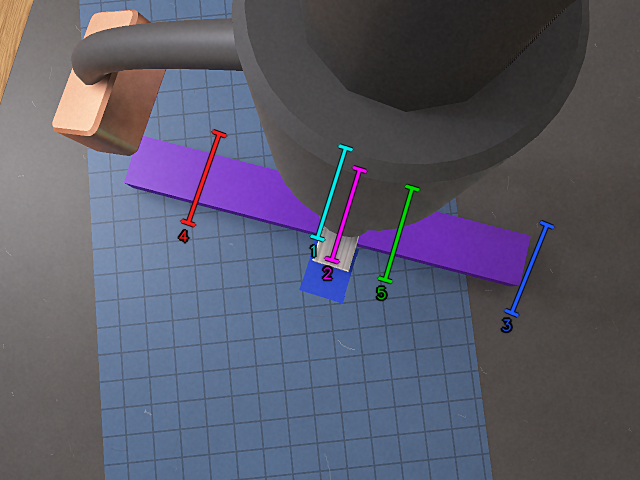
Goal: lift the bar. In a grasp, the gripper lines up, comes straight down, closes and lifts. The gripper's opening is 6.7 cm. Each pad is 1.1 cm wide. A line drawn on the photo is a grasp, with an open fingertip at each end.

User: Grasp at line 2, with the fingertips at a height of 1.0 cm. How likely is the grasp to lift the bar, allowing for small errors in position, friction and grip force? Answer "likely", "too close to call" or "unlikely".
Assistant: likely

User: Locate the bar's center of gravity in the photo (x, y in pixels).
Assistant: [325, 211]
